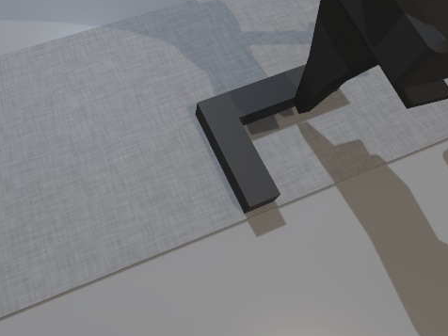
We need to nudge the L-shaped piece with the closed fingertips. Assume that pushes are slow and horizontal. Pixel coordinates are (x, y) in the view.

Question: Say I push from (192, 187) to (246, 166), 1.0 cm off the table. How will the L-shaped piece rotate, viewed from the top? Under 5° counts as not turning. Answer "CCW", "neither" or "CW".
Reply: CCW
